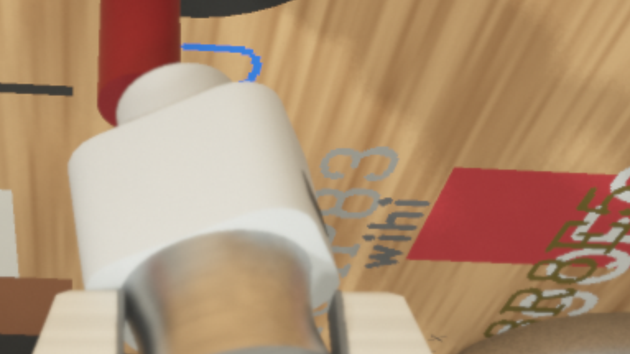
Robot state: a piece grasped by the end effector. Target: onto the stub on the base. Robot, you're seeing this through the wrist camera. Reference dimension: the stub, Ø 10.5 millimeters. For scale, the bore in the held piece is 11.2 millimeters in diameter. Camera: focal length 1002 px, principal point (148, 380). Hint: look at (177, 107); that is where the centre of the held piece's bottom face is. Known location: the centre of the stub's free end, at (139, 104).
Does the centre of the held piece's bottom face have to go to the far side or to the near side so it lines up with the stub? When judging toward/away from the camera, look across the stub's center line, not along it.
Far side
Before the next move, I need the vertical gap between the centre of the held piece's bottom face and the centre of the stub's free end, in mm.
4 mm
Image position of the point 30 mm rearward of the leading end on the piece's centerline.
(222, 322)
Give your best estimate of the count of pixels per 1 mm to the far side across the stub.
5.7
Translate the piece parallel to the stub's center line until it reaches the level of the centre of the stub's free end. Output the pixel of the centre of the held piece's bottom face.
(176, 83)
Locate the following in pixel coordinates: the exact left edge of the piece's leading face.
(116, 114)
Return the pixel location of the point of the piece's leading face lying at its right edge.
(237, 100)
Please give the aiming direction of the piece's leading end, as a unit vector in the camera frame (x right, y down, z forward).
[-0.14, -0.87, 0.46]
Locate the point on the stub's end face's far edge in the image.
(140, 132)
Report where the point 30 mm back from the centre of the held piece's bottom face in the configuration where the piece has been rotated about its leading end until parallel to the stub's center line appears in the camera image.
(180, 327)
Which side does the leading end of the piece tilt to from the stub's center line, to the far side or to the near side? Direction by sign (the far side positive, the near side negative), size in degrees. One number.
1
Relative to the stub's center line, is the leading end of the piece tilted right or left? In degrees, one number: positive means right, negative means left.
-8
